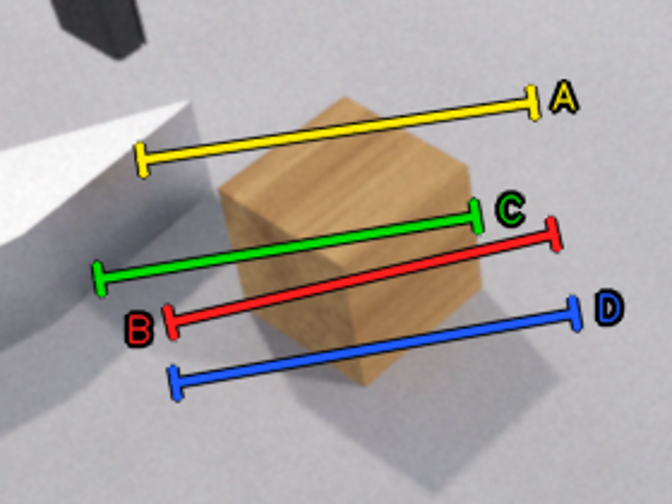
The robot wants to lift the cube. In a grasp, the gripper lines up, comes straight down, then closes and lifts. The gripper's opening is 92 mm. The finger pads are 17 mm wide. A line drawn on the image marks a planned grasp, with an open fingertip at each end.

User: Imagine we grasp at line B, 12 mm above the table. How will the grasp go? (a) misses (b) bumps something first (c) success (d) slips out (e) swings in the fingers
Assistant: c
